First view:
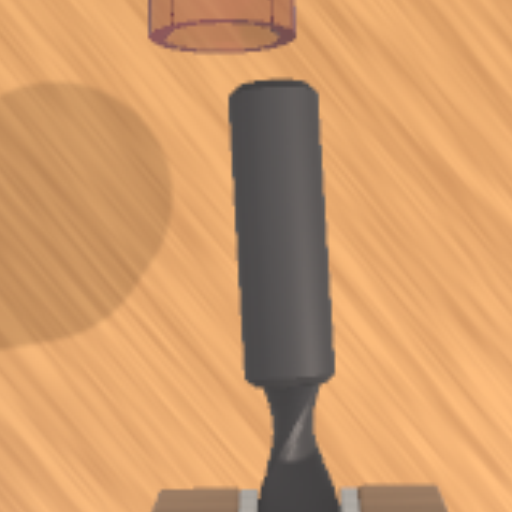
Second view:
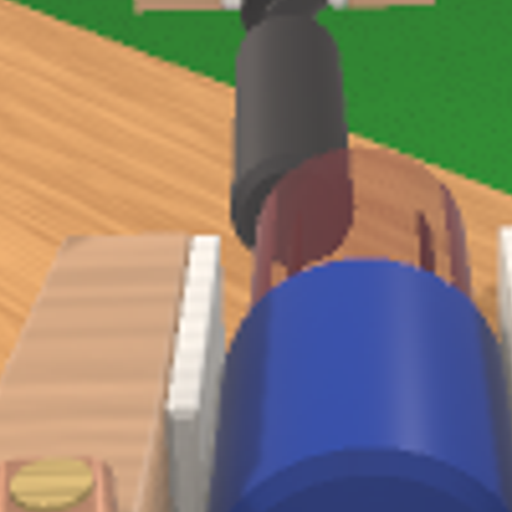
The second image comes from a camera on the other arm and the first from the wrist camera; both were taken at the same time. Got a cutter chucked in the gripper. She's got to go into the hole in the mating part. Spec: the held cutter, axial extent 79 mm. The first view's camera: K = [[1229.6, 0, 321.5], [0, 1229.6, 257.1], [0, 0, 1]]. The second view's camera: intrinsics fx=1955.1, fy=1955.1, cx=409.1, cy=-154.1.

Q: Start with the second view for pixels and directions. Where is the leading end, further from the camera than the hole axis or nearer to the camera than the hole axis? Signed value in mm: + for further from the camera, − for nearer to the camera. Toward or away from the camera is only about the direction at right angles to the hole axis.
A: 0.5
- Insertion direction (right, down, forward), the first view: [-0.03, -1.00, 0.05]
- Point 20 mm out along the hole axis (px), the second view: (358, 142)
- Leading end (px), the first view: (272, 86)
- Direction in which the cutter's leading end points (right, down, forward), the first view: [-0.06, -1.00, 0.05]
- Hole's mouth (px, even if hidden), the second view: (360, 243)
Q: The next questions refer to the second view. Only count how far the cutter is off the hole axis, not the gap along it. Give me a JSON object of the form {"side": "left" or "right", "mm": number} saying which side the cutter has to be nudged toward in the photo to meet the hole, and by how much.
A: {"side": "right", "mm": 5.8}
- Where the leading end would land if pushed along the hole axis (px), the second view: (291, 249)
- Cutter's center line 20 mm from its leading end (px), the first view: (282, 252)
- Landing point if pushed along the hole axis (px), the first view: (271, 36)
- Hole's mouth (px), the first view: (222, 37)
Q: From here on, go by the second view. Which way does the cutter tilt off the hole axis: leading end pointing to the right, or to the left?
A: Right
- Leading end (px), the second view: (292, 216)
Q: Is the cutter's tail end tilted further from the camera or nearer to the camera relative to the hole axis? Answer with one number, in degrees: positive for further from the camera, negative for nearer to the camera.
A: 0
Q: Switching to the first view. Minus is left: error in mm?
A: 5.8 mm
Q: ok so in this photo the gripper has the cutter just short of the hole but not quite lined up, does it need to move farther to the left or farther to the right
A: farther to the left
